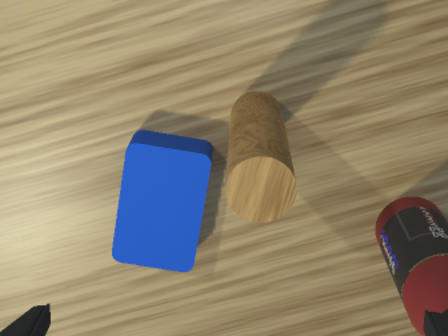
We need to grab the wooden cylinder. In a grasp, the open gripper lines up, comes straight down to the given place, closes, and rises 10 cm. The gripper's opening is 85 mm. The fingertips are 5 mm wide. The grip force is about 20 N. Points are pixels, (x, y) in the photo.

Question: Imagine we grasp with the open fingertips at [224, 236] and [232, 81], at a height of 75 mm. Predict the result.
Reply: It slips out as the fingers close.
